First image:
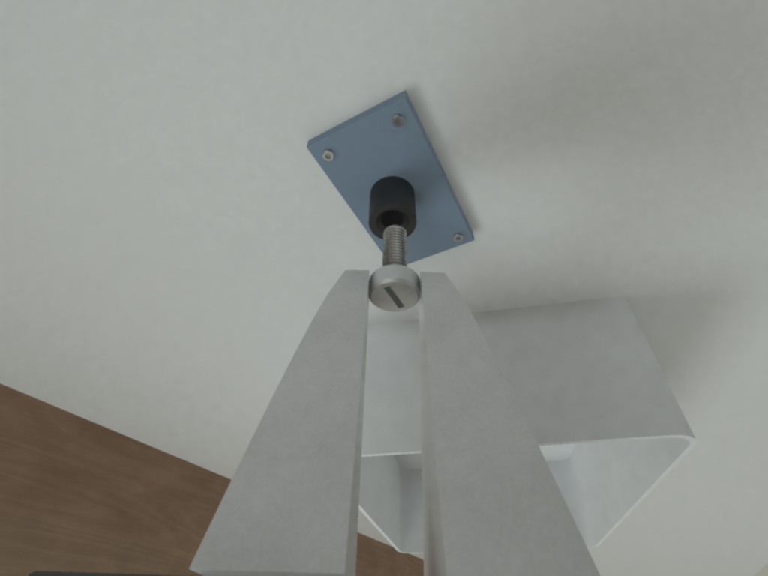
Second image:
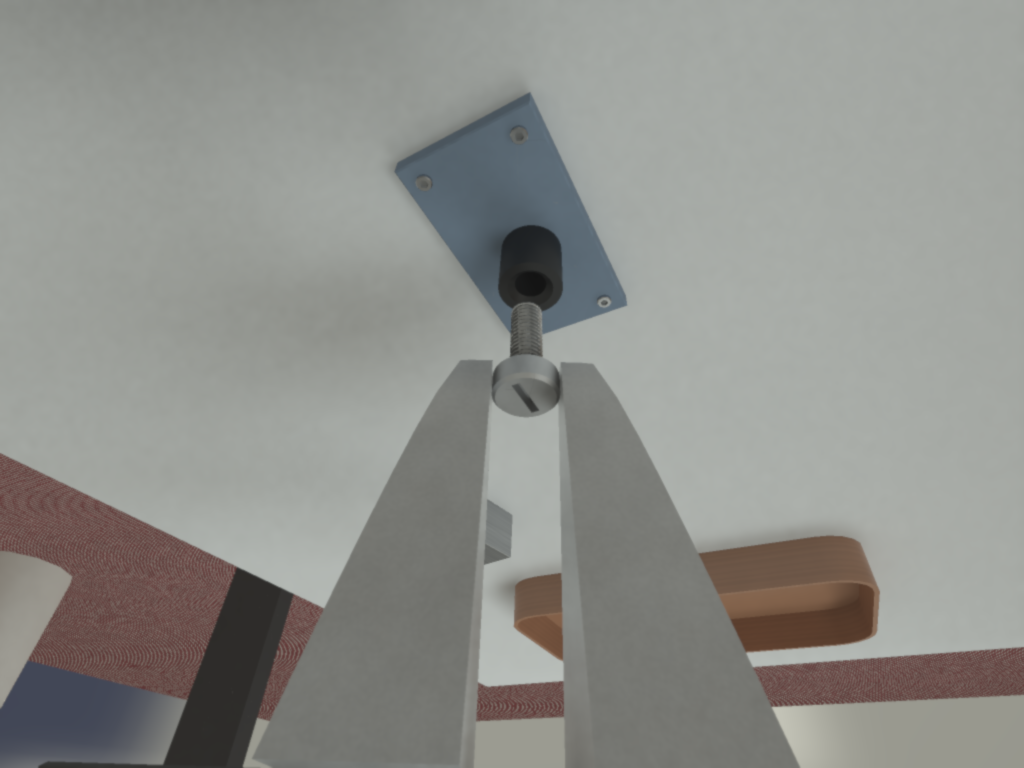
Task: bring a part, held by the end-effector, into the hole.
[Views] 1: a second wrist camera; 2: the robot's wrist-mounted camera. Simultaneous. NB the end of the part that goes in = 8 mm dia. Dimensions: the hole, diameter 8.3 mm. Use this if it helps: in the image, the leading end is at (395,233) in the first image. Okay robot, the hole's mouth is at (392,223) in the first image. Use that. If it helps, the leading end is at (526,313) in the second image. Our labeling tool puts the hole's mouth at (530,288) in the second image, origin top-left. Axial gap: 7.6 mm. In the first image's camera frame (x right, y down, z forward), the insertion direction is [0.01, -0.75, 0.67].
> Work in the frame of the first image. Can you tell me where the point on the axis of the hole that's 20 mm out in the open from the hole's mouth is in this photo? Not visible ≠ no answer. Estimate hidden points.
(392,263)
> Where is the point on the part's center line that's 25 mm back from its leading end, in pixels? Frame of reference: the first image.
(394,289)
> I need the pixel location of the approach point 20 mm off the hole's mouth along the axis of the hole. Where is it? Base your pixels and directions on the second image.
(528,343)
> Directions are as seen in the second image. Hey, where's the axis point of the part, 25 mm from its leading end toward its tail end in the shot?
(525,388)
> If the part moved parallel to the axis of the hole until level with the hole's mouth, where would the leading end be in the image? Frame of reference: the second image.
(527,293)
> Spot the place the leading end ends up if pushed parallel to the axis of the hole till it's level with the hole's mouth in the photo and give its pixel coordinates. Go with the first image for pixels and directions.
(394,219)
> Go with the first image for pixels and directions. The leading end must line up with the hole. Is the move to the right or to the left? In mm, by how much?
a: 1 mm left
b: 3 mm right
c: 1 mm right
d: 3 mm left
a
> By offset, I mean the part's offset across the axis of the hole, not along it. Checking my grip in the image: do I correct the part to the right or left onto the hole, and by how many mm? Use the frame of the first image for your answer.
Left, 1 mm
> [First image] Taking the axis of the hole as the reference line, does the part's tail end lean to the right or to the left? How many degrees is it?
left, 0.9°
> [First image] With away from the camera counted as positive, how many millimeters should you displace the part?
2 mm
